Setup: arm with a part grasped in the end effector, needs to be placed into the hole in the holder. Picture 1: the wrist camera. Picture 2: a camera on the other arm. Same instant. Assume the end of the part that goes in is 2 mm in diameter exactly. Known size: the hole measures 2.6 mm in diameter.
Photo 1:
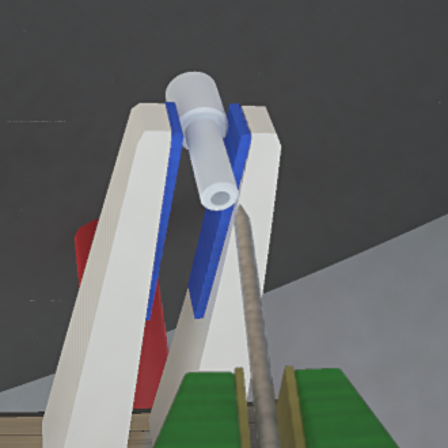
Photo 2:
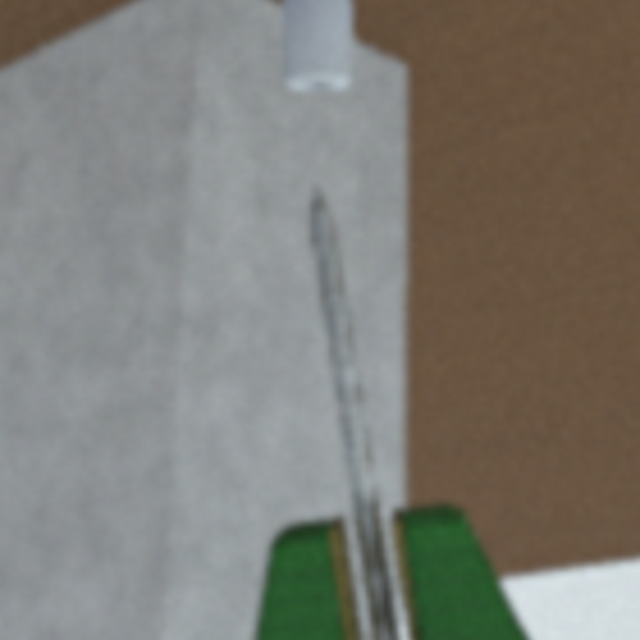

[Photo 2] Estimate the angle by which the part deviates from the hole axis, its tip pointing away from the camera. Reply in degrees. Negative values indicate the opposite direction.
-5
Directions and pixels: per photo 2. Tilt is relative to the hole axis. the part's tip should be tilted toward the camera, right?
no
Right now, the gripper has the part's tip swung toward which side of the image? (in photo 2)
Left
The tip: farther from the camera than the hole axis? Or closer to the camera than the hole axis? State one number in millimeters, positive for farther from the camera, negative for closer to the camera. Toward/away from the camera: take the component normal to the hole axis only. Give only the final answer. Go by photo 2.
5.5
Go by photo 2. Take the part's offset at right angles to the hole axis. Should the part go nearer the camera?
Yes
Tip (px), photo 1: (239, 204)
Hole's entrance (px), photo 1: (220, 198)
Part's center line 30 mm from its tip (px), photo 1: (266, 419)
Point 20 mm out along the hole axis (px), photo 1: (253, 322)
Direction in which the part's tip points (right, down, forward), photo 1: [0.00, -0.59, 0.81]
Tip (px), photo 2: (315, 185)
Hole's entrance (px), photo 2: (318, 86)
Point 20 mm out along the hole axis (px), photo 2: (322, 355)
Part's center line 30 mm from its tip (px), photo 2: (376, 574)
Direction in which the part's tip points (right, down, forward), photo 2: [-0.15, -0.99, 0.06]
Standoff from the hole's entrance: 6.8 mm
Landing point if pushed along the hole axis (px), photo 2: (314, 98)
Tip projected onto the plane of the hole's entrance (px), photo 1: (228, 166)
